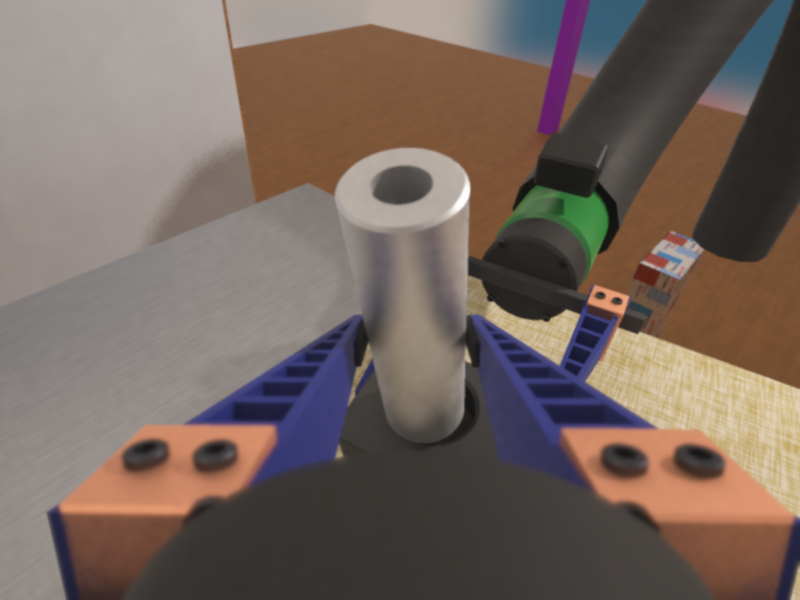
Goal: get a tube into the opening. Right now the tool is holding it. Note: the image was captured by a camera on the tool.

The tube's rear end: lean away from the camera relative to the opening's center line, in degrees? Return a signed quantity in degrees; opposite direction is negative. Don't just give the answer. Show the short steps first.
If it were straight, the tube would be seen about 29° from end-on
It's seen about 28° from end-on
Its rear end leans 29 - 28 = 1° nearer to the camera, so its tip points further from the camera
Answer: -1

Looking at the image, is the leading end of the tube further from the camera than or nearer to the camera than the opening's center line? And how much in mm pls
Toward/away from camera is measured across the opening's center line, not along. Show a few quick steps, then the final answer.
Tip at (424, 405), opening at (434, 404)
Gap along the axis ≈ 2.1 mm
Pushed straight in, it lands at (424, 408)
Its miss has a component of 4.5 px nearer to the camera
Scale that way ≈ 2.3 px/mm
Offset = 4.5 / 2.3 = 2.0 mm
Answer: Nearer, 2.0 mm

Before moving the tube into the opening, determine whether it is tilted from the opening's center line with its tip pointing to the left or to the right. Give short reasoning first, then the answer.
Tip at (424, 405)
50 mm back along its center line: (416, 327)
If it were straight, that would be at (423, 324)
The difference has a component of 6.8 px to the left
At about 3.27 px/mm, that's 6.8 / 3.27 = 2.1 mm
Its rear end leans asin(2.1 / 50) = 2° that way, so its tip points to the right
Answer: Right

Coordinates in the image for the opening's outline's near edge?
(435, 442)

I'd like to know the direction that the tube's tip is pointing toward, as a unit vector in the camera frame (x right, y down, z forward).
[0.09, 0.64, 0.77]

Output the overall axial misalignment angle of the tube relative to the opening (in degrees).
3 degrees
